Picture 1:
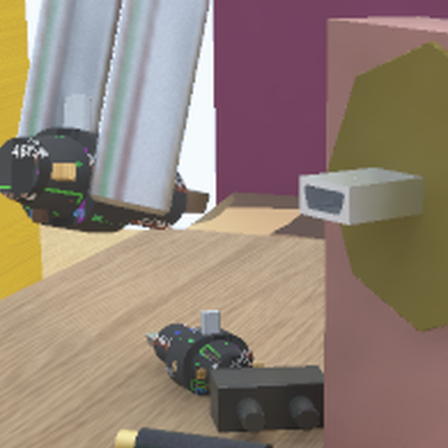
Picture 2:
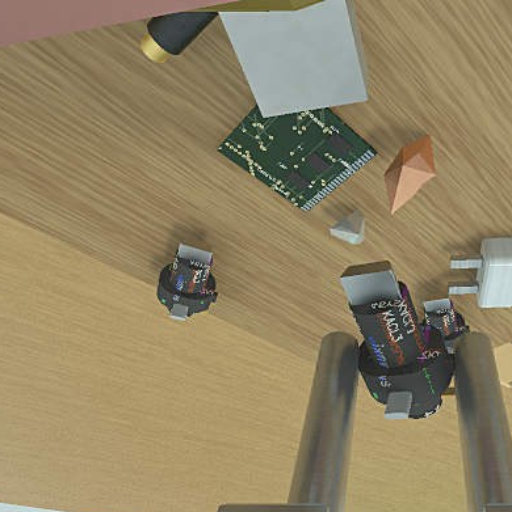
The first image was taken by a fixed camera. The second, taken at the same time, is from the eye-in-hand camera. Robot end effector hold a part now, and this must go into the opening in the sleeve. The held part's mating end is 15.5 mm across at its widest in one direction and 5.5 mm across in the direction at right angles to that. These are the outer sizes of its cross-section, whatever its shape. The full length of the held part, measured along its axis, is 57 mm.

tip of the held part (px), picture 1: (188,203)
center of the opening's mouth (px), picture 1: (323,200)
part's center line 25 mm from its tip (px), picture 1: (118,189)
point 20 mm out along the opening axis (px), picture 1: (270,207)
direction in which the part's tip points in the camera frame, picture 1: [0.54, -0.05, 0.84]
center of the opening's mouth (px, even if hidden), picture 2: (317,94)
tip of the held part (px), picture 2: (366,268)
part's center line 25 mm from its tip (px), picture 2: (393,335)
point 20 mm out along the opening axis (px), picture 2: (343,177)
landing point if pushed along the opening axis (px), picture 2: (313,105)
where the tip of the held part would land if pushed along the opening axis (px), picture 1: (322,186)

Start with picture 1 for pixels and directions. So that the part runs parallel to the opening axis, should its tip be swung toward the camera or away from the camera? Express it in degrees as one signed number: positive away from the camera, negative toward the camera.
-11

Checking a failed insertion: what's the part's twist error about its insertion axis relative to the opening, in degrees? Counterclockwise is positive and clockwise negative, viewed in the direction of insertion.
8°

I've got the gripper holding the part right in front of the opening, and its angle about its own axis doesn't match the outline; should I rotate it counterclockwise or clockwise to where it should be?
Rotate it 8° clockwise.

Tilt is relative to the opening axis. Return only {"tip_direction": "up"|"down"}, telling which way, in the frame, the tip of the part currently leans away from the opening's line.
{"tip_direction": "down"}

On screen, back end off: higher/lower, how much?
Higher, 13°
